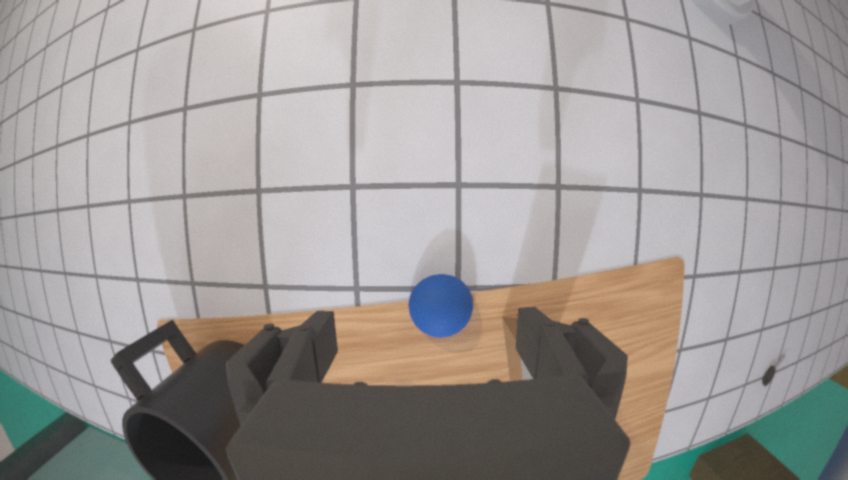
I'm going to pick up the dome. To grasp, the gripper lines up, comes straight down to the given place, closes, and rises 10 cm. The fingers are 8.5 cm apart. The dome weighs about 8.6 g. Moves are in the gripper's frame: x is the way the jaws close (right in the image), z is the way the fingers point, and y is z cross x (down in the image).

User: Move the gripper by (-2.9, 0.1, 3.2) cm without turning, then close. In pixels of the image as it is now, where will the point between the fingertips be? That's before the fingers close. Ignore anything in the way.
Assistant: (373, 310)

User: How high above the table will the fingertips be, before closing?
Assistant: 1.2 cm

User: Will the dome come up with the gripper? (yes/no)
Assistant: no

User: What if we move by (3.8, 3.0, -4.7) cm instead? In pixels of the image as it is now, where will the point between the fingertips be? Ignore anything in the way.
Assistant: (526, 442)

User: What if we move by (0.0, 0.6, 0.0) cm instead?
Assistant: (426, 344)
